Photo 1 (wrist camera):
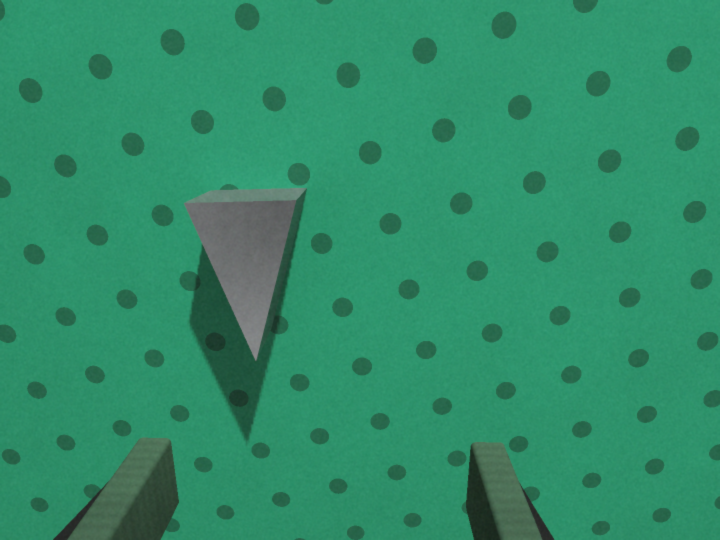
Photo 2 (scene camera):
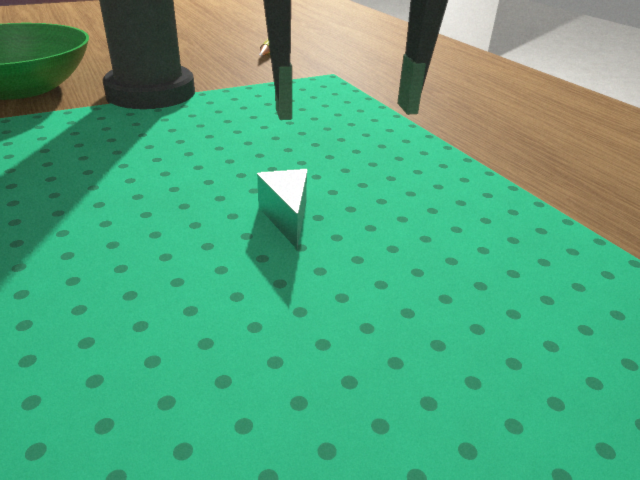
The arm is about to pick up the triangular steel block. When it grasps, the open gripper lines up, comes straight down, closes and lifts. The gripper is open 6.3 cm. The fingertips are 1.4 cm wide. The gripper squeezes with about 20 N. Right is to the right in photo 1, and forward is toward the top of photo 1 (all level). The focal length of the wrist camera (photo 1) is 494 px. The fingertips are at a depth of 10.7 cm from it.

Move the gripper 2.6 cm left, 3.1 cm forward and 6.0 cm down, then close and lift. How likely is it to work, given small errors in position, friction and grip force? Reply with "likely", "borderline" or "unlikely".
borderline
